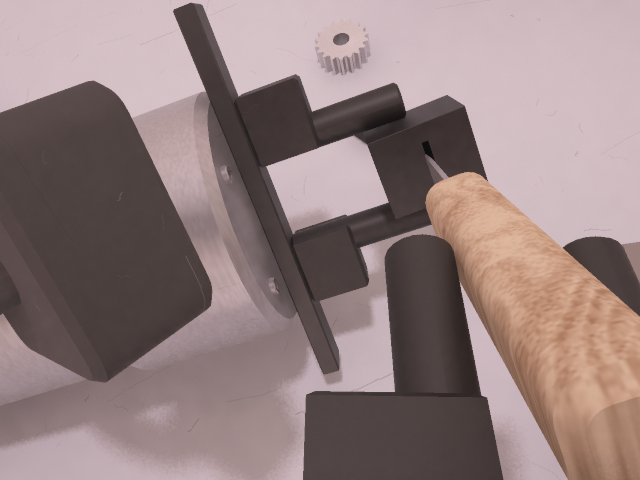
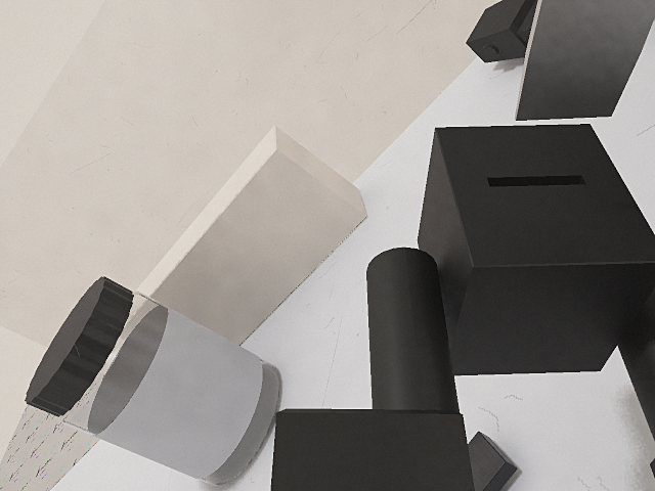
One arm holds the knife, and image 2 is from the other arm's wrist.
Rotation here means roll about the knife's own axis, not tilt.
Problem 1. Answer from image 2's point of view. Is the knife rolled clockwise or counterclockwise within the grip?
counterclockwise

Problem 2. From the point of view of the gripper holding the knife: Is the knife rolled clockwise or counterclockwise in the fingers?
counterclockwise

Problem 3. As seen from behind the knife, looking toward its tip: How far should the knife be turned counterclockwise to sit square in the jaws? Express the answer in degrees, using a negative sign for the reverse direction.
-23
